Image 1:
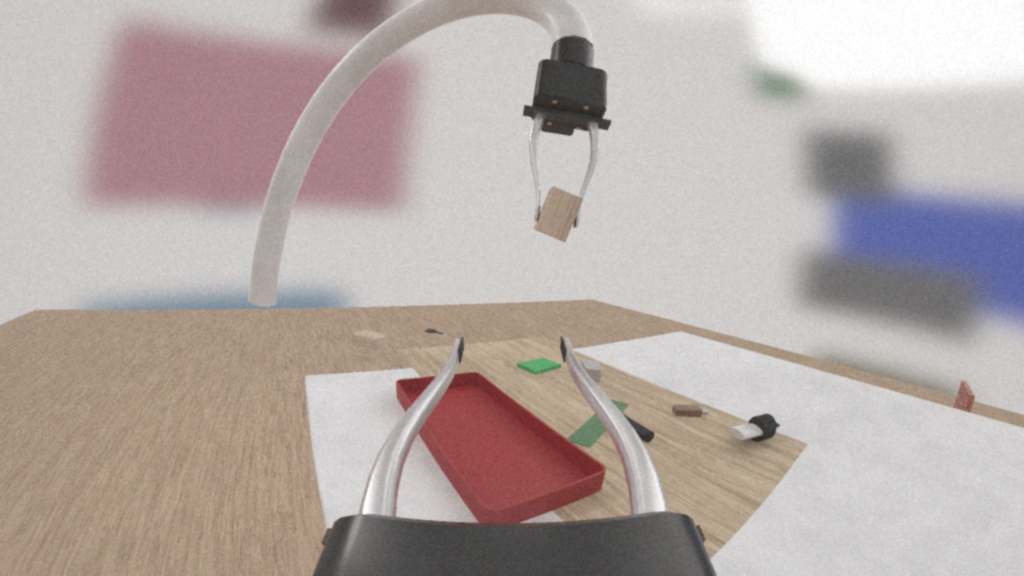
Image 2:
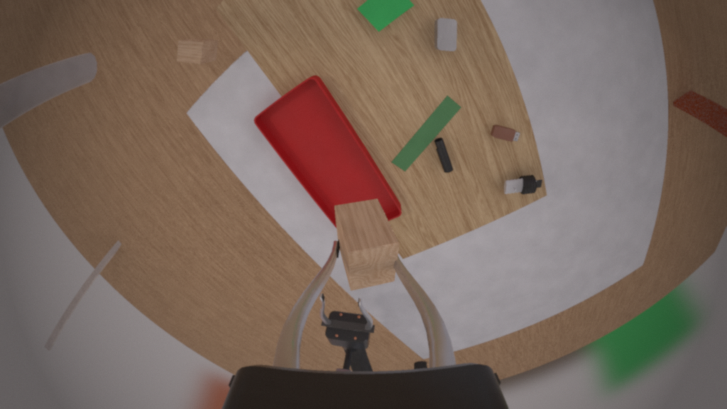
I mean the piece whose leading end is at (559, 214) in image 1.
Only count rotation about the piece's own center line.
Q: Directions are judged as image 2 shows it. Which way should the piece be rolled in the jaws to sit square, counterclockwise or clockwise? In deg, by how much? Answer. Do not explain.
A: 14° clockwise
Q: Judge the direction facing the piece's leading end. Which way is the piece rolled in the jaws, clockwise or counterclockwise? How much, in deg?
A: 14° clockwise
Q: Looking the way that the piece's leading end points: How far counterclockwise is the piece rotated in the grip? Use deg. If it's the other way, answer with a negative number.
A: 14
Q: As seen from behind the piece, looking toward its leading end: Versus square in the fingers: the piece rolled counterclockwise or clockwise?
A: Counterclockwise
